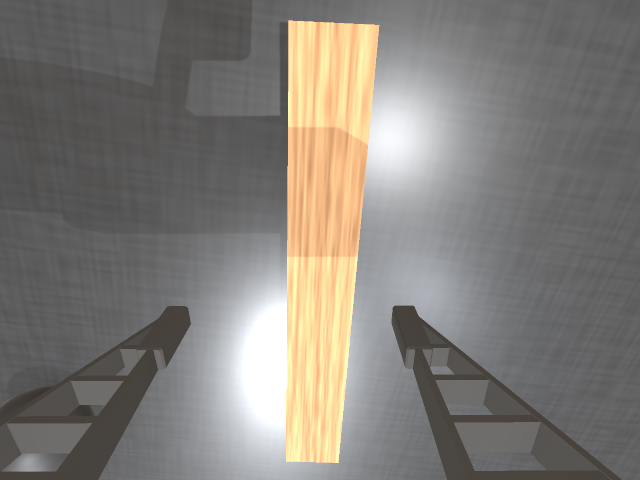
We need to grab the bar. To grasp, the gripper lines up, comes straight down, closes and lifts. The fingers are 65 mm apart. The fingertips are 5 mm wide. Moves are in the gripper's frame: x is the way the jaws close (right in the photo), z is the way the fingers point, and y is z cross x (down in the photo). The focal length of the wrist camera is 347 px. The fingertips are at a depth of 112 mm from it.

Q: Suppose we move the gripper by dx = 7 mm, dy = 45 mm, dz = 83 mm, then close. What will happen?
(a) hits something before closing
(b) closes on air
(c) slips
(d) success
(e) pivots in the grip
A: d
